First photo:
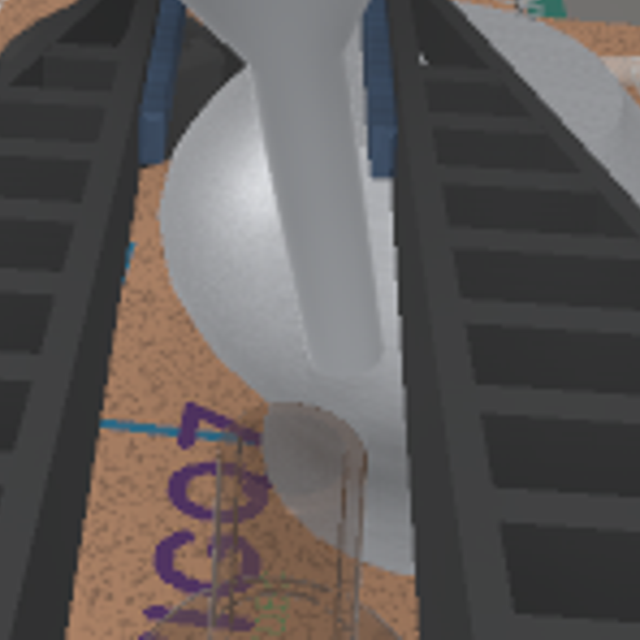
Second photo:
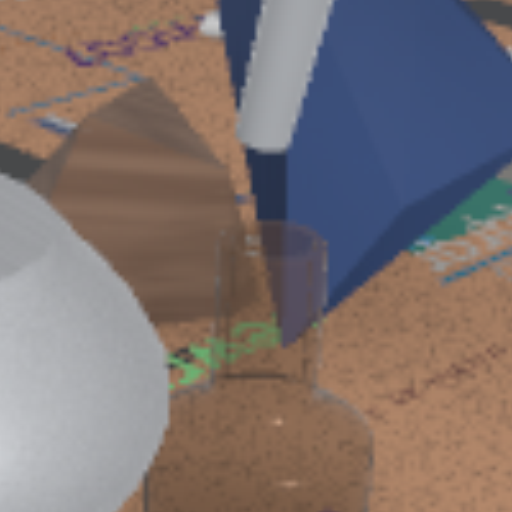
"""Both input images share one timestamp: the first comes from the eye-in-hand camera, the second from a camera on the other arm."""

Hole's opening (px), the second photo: [273, 240]
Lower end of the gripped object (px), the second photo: [261, 138]
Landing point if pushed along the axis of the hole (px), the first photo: [338, 469]
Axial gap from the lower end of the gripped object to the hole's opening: 14.6 mm
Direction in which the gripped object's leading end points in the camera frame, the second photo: [-0.22, 0.85, 0.48]
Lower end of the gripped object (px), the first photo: [345, 349]
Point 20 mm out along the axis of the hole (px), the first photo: [301, 289]
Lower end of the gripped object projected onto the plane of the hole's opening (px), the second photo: [256, 227]
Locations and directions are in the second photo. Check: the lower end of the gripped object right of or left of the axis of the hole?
Left
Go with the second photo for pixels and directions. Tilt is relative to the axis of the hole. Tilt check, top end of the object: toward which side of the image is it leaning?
Right
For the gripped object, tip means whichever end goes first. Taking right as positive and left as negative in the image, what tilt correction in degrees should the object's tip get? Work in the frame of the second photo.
10°
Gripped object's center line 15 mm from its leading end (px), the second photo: [285, 49]
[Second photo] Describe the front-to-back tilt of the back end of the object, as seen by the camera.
Leaning toward the camera
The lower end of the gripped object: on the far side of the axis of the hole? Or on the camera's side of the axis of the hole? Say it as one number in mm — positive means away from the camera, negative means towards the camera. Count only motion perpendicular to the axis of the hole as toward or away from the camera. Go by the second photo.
4.8
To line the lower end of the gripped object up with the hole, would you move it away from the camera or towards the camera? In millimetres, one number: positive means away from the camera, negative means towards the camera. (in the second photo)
-4.8
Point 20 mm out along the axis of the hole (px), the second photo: [282, 116]
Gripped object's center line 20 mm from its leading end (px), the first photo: [317, 182]
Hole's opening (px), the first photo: [292, 452]
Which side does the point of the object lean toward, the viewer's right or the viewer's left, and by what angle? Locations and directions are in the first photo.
The viewer's right, 12°
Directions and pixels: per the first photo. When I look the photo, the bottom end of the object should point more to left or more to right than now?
left
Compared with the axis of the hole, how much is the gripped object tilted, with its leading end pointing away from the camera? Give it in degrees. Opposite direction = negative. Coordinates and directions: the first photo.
1
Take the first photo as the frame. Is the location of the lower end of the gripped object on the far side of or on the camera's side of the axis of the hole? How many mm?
1.9 mm to the camera's side
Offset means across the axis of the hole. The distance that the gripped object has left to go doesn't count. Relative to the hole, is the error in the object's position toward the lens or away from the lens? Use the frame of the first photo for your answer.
Toward the lens
